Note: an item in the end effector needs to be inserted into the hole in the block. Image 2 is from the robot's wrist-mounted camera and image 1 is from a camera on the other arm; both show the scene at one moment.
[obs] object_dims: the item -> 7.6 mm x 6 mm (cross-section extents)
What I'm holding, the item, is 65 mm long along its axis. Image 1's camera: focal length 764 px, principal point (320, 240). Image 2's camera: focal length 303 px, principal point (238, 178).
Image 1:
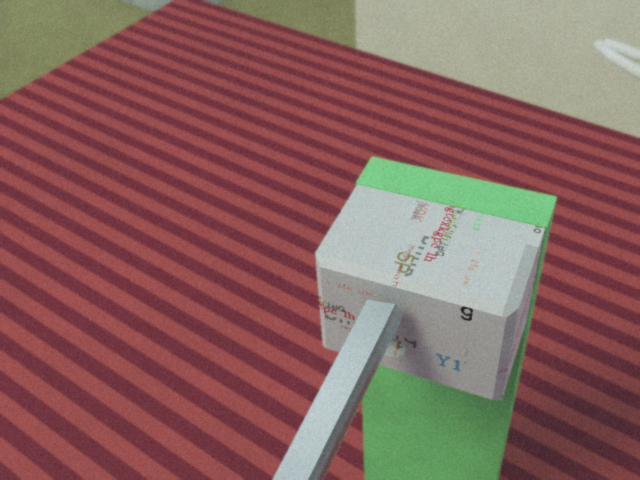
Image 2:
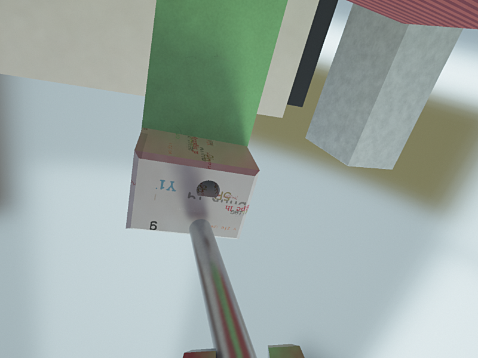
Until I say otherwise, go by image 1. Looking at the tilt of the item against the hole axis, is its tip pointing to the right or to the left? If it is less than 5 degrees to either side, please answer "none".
none
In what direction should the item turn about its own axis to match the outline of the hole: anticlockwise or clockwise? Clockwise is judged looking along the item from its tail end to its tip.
clockwise
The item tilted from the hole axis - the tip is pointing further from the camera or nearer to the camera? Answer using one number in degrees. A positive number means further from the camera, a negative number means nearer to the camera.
-8
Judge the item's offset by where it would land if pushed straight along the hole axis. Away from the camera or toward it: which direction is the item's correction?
Away from the camera.
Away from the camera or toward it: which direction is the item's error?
Toward the camera.
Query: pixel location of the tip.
(384, 308)
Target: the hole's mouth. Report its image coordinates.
(387, 344)
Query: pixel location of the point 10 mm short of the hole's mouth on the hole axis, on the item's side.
(370, 381)
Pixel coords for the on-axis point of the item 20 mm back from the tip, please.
(341, 393)
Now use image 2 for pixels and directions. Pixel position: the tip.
(200, 228)
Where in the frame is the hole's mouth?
(208, 190)
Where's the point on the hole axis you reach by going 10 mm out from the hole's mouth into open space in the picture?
(210, 206)
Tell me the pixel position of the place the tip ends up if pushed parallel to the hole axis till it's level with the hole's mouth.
(199, 224)
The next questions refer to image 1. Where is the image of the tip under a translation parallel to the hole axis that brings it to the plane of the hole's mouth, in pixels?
(388, 300)
